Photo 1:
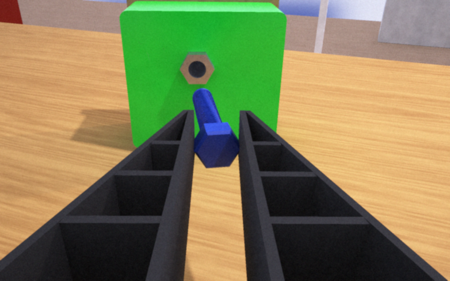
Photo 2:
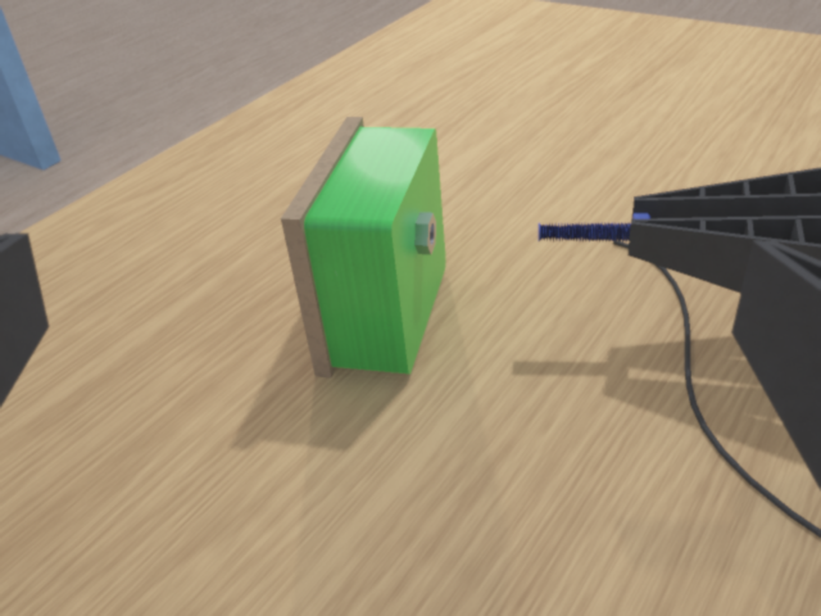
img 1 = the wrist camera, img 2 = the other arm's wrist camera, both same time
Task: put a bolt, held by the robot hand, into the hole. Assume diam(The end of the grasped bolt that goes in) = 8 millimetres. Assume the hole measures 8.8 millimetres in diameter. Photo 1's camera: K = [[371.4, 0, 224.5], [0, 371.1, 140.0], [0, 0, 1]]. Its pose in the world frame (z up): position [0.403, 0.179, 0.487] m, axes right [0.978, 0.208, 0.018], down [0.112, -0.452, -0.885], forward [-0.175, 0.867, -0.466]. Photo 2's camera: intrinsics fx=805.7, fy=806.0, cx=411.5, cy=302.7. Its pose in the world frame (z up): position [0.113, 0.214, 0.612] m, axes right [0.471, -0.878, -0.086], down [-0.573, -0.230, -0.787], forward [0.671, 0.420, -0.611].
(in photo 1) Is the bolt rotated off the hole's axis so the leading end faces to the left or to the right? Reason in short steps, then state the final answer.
Leading end at x=202, y=97
30 mm back along its center line: x=212, y=131
If it were straight, that would be at x=202, y=131
The difference has a component of 10.2 px to the right
At about 3.11 px/mm, that's 10.2 / 3.11 = 3.3 mm
Its rear end leans asin(3.3 / 30) = 6° that way, so its leading end points to the left
Final answer: left
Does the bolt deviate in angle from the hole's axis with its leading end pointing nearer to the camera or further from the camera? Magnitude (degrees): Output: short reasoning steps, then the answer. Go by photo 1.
Leading end at x=202, y=97
30 mm back along its center line: x=212, y=131
If it were straight, that would be at x=202, y=131
The difference has a component of 0.5 px further from the camera
At about 2.78 px/mm, that's 0.5 / 2.78 = 0.2 mm
Its rear end leans asin(0.2 / 30) = 0° that way
Final answer: 0°
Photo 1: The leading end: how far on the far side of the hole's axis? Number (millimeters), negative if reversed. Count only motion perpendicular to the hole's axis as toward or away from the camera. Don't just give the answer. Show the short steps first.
Photo 1: leading end at x=202, y=97, hole at x=197, y=69
Photo 2: leading end at x=538, y=232, hole at x=432, y=233
Let g be the gap along the axis, d the offset away from photo 1's camera, and s the offset to the right in photo 1
s ≈ 2.3 mm
In photo 1 it looks 10.6 mm out along the axis: 0.29 g + 0.96 d - 0.02 s = 10.6
In photo 2 it looks 42.0 mm out along the axis: 0.98 g + 0.11 d + 0.18 s = 42.0
Solving: g = 42.6 mm, d = -1.8 mm
Final answer: -1.8
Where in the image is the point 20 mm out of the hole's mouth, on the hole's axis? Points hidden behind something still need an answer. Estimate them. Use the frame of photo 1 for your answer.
x=196, y=82
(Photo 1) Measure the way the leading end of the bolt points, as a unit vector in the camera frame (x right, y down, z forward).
[-0.17, -0.47, 0.87]
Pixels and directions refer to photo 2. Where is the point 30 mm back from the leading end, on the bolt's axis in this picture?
x=615, y=232
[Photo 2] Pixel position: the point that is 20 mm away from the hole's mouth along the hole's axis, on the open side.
x=480, y=236
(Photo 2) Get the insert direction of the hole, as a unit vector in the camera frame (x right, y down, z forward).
[-0.97, -0.07, 0.23]
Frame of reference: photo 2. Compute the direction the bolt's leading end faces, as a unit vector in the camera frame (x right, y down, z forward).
[-0.99, -0.01, 0.14]
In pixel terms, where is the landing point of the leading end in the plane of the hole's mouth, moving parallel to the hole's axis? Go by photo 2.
x=433, y=226
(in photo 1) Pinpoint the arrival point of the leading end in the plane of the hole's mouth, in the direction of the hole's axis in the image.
x=201, y=65
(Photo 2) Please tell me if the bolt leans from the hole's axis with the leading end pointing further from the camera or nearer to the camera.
nearer
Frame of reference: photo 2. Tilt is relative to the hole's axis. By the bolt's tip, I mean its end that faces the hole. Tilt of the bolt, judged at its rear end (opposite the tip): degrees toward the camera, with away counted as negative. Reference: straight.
-6°
